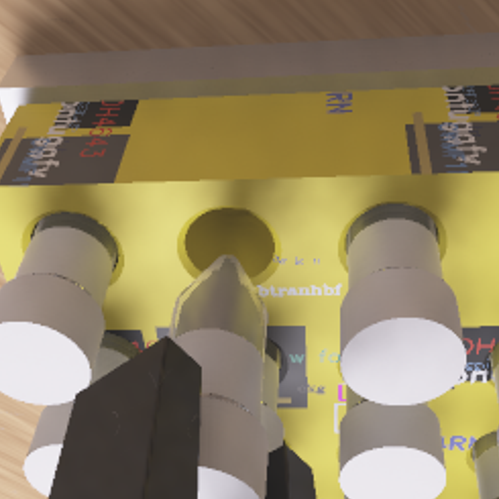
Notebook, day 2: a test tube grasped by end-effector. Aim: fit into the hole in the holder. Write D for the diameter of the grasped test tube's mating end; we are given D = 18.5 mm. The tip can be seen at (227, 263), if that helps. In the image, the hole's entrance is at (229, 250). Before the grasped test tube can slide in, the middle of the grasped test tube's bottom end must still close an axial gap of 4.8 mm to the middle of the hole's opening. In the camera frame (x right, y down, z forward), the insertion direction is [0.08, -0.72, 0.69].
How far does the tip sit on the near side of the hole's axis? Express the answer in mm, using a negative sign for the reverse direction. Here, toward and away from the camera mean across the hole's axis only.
+0.4

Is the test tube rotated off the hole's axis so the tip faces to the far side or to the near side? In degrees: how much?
0°

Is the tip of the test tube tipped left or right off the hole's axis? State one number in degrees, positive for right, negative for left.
0

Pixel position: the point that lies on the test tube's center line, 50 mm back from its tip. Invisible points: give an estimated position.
(201, 449)

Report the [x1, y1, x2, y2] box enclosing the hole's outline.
[183, 212, 274, 285]

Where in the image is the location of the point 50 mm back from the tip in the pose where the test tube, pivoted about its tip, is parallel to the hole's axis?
(201, 449)

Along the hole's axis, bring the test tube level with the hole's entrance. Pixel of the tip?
(229, 249)

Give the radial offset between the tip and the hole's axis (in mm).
0.4 mm
